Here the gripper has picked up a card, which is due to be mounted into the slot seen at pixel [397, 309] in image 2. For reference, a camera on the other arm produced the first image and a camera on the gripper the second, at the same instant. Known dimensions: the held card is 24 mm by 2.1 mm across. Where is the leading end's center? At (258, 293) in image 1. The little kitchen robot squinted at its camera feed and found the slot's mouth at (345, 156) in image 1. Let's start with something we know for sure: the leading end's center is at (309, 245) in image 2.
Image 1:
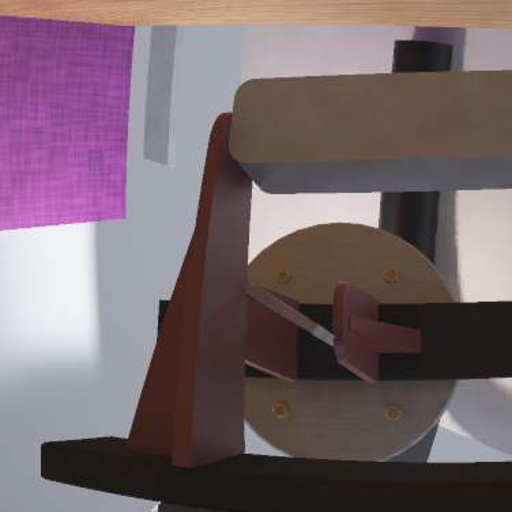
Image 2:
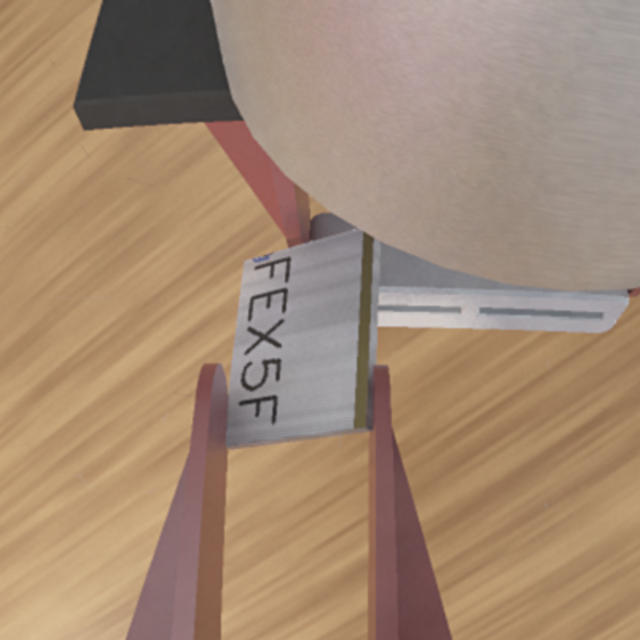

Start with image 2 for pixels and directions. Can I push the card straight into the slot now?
No. Swing the card's tail end 3 degrees right, pivoting on its leading end. Twist it 30 degrees clockwise, as seen from its tail end. Shift the card 14.9 mm right and 25.5 mm farther from the camera. Then guide it straight in.

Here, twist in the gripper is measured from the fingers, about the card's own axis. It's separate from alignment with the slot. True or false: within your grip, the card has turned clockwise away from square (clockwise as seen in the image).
False

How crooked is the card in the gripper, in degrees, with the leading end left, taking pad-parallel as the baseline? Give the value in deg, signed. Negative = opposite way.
-3
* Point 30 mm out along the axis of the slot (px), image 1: (366, 204)
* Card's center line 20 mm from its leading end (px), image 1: (282, 309)
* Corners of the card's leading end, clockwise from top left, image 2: (244, 260), (374, 223), (380, 230), (251, 265)
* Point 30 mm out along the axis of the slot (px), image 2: (400, 464)
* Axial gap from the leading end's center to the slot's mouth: 2.0 mm
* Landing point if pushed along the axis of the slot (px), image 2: (310, 234)
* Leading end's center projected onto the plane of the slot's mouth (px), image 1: (255, 291)
